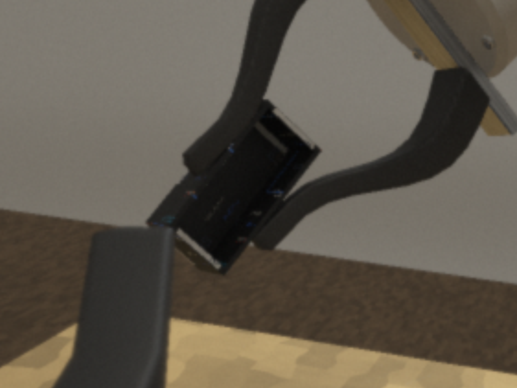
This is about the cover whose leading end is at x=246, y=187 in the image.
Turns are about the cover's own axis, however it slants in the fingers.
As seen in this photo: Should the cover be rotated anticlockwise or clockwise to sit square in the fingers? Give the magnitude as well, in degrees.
6.8 degrees clockwise
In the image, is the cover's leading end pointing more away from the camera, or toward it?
Toward
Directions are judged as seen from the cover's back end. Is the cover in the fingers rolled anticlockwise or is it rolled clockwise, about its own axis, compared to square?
Clockwise
